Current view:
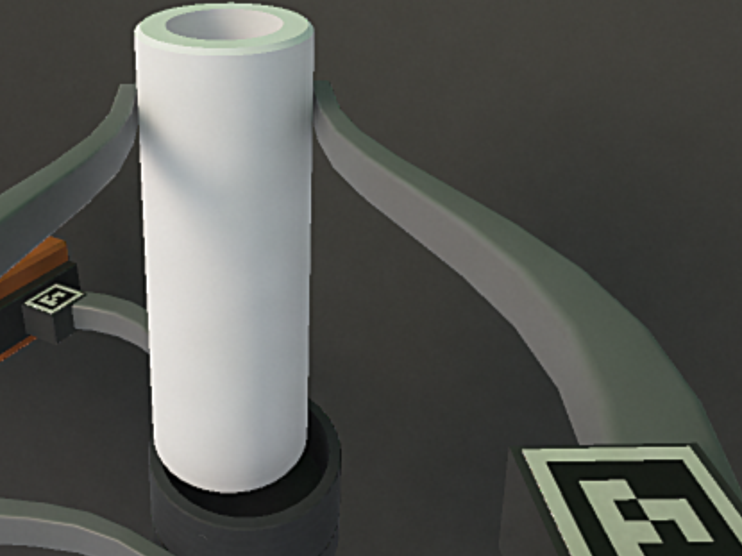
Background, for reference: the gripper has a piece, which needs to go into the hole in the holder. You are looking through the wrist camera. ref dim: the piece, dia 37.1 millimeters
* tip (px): (230, 428)
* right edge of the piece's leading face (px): (306, 427)
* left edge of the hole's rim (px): (160, 445)
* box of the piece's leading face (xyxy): [153, 375, 306, 491]
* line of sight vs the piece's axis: 47 degrees
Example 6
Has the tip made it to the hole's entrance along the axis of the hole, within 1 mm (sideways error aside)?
yes
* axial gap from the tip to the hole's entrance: 0 mm
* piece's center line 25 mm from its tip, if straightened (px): (228, 340)
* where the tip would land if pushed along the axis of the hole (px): (230, 429)
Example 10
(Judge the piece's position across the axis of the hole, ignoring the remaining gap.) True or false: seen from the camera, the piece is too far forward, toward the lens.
False
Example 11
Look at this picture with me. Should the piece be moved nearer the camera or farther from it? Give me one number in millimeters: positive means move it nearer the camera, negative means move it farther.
+5 mm
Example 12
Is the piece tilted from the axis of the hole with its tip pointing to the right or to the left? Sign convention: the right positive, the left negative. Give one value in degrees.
0
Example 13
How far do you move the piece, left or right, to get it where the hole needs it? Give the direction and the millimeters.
3 mm right
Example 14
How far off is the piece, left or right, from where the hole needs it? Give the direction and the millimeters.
3 mm left
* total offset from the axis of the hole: 6 mm
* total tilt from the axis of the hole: 0 degrees
